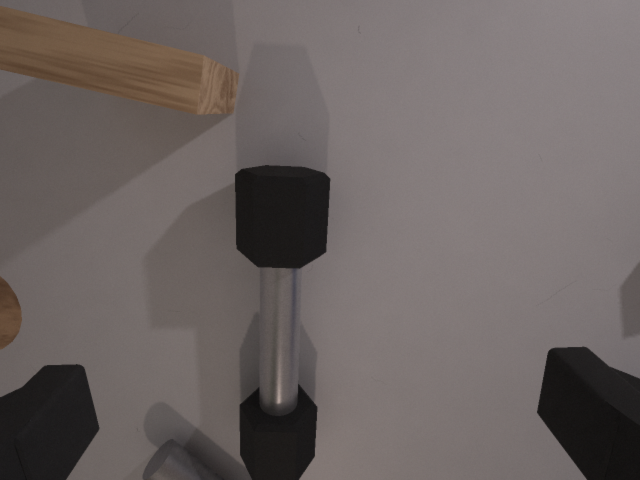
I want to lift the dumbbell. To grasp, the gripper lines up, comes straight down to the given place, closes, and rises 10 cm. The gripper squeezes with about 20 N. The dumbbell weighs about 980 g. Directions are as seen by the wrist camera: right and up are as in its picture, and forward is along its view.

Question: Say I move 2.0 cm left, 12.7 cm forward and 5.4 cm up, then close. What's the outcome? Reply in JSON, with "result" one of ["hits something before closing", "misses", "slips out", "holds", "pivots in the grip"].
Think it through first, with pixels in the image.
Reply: Open fingertips: [191, 205] and [374, 200]
Their height above the table: 1.8 cm
Way in: clear.
The fingers overlap it by 2.5 cm from their tips.
Width at the pads: 5.0 cm
Once gripped, the pads press on it about 5° from head-on.
Weight: about 980 g
Center of mass: [279, 333], 7.9 cm horizontally from the middle of where it's gripped
That's more twist than the pads can resist.
Answer: {"result": "pivots in the grip"}

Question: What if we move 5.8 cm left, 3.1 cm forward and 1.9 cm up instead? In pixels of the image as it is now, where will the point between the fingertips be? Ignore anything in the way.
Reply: [126, 287]

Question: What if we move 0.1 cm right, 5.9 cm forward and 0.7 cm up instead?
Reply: [323, 310]
